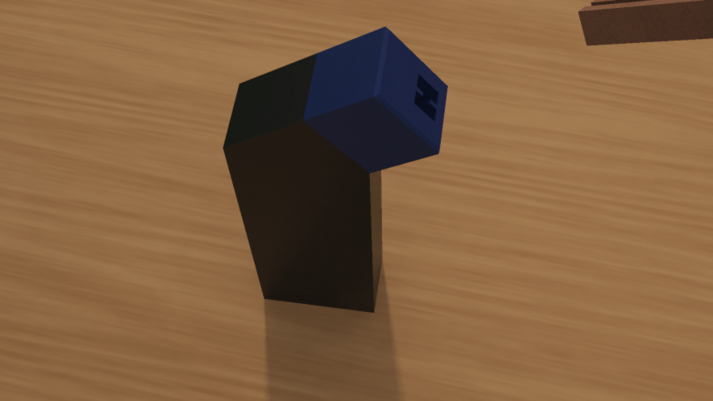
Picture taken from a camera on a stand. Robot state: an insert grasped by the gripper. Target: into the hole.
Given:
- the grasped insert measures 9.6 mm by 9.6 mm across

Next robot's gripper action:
Tilt the insert's tail end 12° toward the top of the picture and 14° to the far side, pivoting on its leading end. Turn it 33° counterclockwise, as seen from its tail end. Move the insert 6 mm toward the bottom of the picture and 3 mm to the far side. Then slide it straight in.
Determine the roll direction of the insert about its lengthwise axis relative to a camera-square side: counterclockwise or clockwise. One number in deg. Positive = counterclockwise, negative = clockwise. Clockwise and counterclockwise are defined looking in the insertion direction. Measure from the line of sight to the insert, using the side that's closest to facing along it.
20
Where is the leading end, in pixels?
[591, 21]
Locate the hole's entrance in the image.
[426, 97]
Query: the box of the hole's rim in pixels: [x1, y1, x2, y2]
[414, 73, 438, 121]
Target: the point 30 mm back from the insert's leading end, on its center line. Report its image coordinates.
[696, 13]
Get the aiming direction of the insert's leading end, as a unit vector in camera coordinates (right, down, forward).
[-0.66, -0.07, 0.74]
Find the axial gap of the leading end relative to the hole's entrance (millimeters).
57 mm
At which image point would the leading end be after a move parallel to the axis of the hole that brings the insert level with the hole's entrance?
[416, 81]
